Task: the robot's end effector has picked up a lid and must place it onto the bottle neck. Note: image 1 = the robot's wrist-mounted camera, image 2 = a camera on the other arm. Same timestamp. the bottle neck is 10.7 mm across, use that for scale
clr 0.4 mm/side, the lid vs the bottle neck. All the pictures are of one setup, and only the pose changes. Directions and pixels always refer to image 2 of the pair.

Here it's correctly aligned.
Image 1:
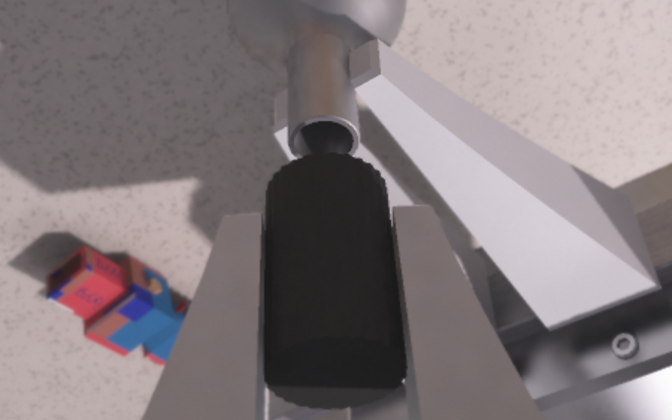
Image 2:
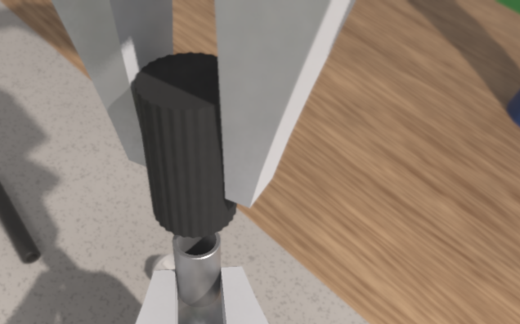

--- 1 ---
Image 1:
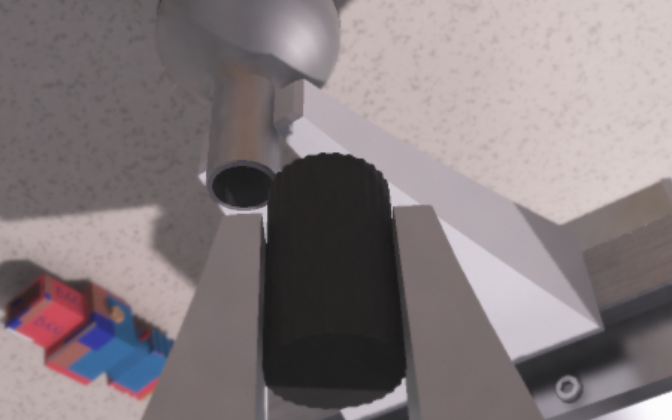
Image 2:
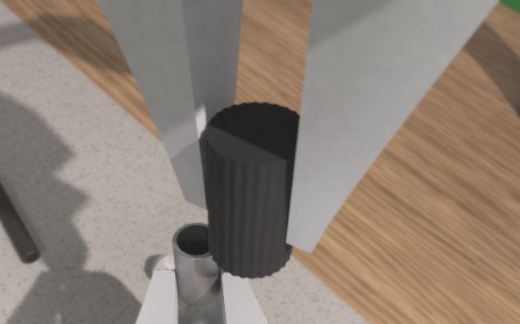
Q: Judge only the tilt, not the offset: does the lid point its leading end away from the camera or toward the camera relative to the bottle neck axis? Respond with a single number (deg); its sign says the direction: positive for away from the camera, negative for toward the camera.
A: -1
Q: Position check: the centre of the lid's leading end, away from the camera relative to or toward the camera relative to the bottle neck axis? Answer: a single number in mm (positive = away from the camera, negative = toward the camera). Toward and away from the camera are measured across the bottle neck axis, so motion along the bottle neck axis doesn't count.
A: -5
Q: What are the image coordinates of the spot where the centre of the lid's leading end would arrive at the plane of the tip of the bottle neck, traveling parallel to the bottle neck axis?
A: (249, 257)
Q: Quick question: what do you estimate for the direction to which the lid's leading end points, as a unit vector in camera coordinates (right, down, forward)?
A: [0.04, 0.66, 0.75]

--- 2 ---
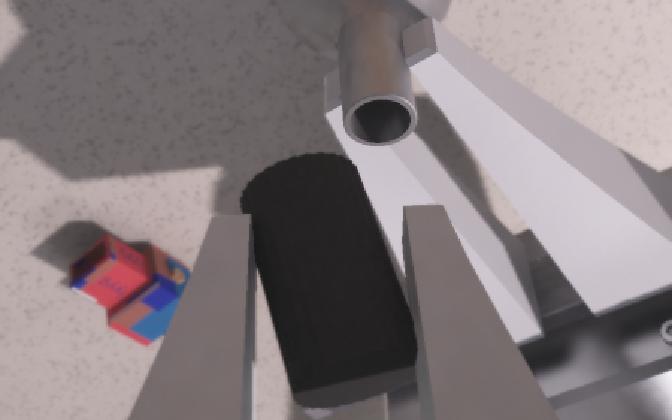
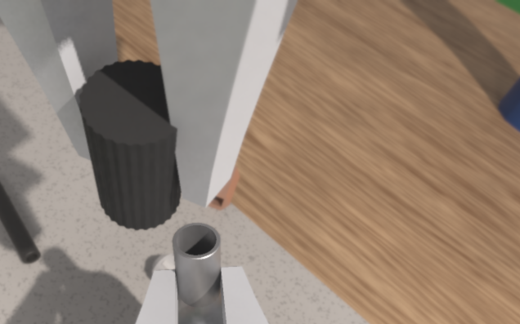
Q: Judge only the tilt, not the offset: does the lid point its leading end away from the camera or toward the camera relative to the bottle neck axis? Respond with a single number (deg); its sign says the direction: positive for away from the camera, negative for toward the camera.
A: +16
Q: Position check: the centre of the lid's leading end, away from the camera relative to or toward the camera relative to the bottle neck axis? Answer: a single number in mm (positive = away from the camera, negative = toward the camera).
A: +6
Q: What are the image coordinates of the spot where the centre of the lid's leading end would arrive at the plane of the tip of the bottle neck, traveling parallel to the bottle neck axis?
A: (145, 226)
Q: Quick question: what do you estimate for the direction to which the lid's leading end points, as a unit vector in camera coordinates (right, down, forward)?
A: [-0.08, 0.42, 0.91]

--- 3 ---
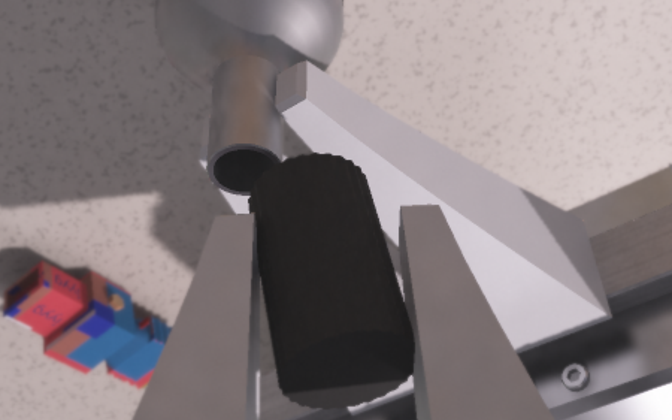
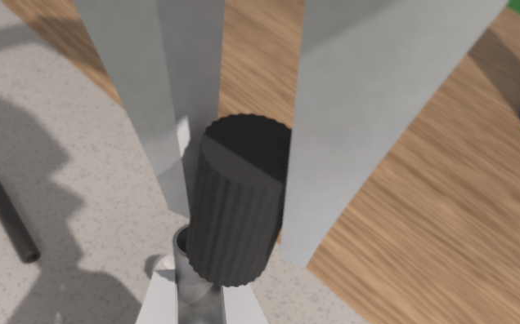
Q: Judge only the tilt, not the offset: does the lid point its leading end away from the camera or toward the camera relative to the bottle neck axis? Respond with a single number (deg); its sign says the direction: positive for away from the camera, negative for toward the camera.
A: +4
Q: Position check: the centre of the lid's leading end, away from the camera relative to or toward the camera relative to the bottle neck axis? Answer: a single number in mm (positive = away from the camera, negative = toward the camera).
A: -6
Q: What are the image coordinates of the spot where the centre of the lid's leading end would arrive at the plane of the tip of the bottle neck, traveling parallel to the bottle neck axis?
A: (226, 262)
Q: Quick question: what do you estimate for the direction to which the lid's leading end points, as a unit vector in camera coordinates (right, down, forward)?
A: [-0.10, 0.59, 0.80]
